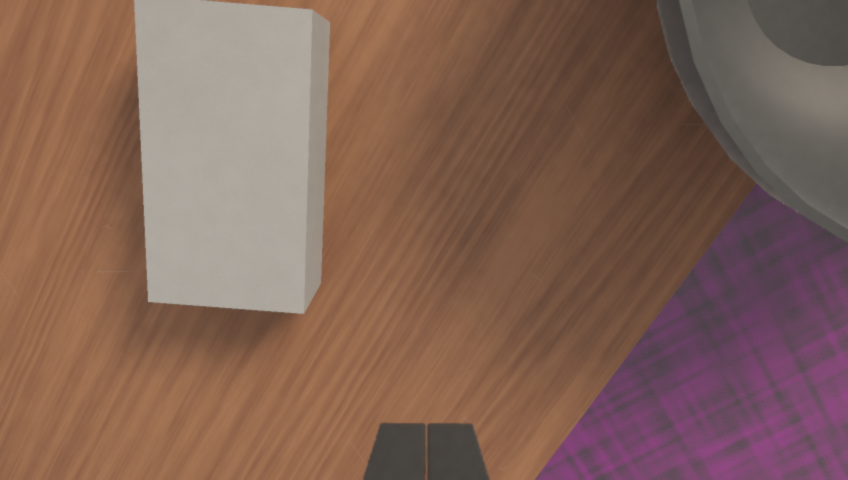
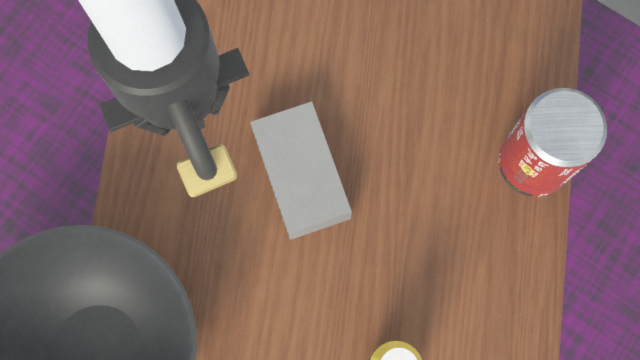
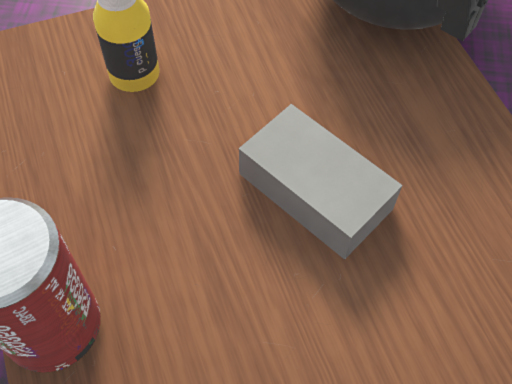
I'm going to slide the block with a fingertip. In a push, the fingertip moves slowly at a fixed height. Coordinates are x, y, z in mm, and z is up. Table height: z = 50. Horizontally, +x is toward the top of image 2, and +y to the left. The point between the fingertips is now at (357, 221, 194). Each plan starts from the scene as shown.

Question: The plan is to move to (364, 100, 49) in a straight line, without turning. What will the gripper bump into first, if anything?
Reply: The block

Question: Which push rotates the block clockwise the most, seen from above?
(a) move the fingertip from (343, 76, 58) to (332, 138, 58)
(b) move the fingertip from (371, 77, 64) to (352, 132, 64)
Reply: (a)

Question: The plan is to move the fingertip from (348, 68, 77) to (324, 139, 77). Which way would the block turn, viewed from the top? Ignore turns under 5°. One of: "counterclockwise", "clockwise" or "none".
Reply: clockwise

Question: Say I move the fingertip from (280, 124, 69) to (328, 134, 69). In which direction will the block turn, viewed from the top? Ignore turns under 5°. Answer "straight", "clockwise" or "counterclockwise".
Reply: straight

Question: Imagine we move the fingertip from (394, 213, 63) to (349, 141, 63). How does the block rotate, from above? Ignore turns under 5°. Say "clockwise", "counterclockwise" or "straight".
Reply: clockwise
